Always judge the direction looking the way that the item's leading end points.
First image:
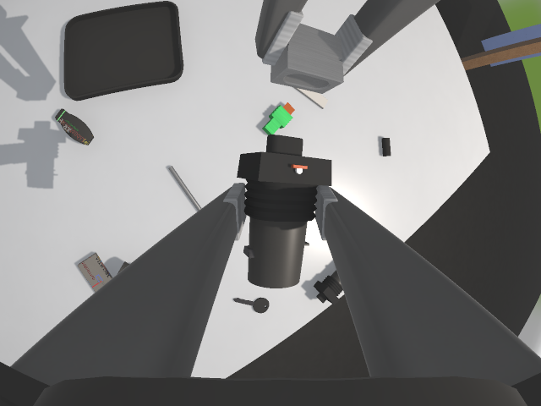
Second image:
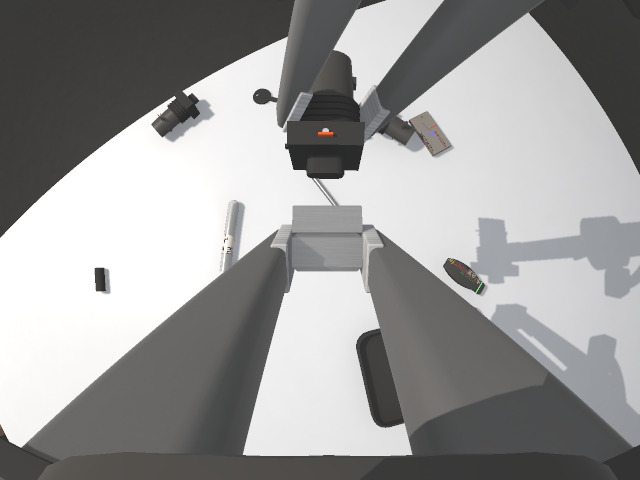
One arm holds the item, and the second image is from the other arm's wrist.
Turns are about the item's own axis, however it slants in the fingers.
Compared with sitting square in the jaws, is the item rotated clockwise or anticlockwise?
clockwise
